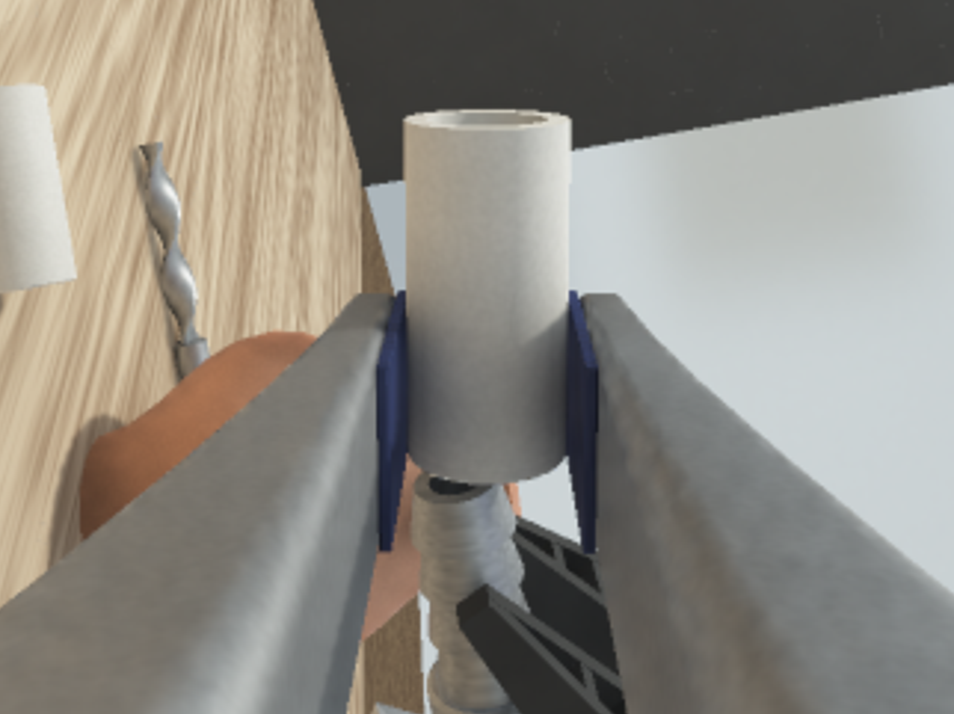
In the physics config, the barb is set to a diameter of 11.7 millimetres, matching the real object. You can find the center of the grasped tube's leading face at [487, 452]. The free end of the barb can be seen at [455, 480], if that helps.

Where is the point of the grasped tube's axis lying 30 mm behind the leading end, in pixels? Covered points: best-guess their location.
[487, 172]
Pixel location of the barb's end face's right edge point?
[497, 473]
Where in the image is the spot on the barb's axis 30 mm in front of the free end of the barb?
[411, 219]
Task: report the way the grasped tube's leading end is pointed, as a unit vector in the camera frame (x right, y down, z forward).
[0.00, 0.99, 0.17]
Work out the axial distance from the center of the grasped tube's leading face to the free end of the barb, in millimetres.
3.5 mm
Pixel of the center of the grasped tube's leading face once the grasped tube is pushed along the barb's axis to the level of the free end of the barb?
[491, 481]
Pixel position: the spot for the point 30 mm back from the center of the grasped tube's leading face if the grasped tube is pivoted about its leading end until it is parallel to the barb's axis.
[444, 184]
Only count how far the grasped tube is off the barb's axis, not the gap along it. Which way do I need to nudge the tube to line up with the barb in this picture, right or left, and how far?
Left, 3.8 mm
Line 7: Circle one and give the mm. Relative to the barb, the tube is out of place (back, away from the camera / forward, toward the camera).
Forward, toward the camera, 1.6 mm
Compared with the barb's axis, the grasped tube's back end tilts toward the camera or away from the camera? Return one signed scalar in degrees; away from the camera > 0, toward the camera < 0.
6
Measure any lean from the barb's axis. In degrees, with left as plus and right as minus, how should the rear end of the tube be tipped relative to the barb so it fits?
+9°
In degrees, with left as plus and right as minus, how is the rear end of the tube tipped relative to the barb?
-9°
